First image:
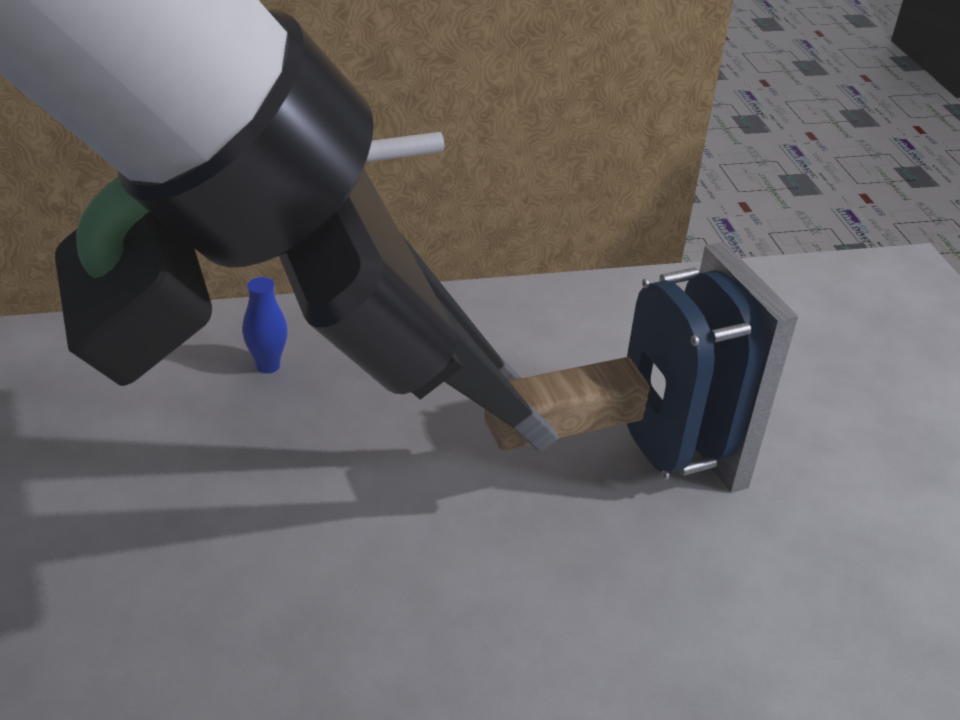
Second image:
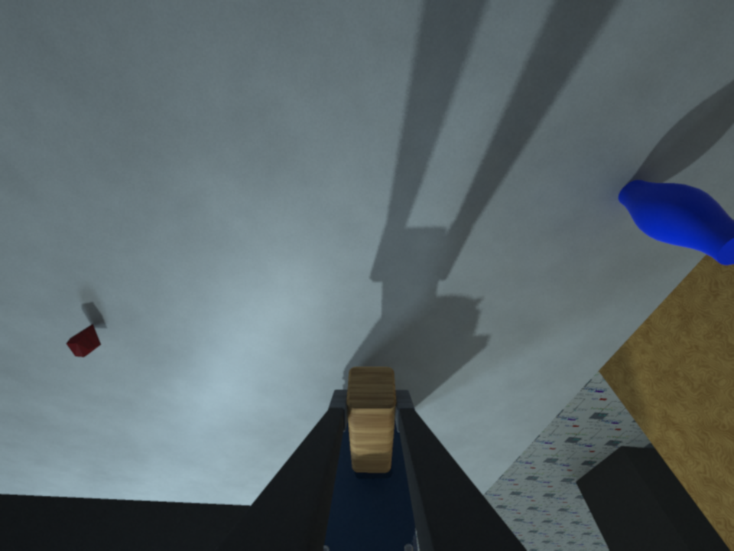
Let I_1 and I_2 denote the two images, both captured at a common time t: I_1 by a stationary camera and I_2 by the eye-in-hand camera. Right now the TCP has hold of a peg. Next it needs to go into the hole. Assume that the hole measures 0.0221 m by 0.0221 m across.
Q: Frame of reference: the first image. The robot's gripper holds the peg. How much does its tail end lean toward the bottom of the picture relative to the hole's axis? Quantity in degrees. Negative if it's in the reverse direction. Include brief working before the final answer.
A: Tip at [636, 387]
50 mm back along its center line: [530, 410]
If it were straight, that would be at [531, 413]
The difference has a component of 2.6 px toward the top of the picture
At about 2.39 px/mm, that's 2.6 / 2.39 = 1.1 mm
Its tail end leans asin(1.1 / 50) = 1° that way, so its tip points toward the bottom of the picture
Final answer: -1

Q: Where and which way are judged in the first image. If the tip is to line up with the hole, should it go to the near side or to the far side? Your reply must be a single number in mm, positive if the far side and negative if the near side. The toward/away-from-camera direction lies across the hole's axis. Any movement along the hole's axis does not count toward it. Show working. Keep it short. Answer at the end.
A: The first image: tip at [636, 387], hole at [650, 383]
The second image: tip at [371, 452], hole at [373, 458]
Let g be the gap along the axis, d the offset away from the first image's camera, and s the offset downward in the first image
s ≈ 0.6 mm
In the first image it looks 6.4 mm out along the axis: 0.89 g + 0.45 d = 6.4
In the second image it looks -1.0 mm across the axis (right is positive): 0.71 d - 0.71 s = -1.0
Solving: g = 7.6 mm, d = -0.8 mm
Final answer: +0.8
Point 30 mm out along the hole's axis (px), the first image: [588, 397]
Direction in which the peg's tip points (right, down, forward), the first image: [0.93, -0.18, 0.31]
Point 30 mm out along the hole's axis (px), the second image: [372, 432]
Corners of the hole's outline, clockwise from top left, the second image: [355, 440], [390, 439], [393, 478], [354, 479]
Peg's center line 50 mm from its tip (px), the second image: [371, 404]
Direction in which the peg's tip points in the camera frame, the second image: [0.01, 0.81, 0.59]
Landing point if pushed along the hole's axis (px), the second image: [371, 458]
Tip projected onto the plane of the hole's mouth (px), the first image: [651, 384]
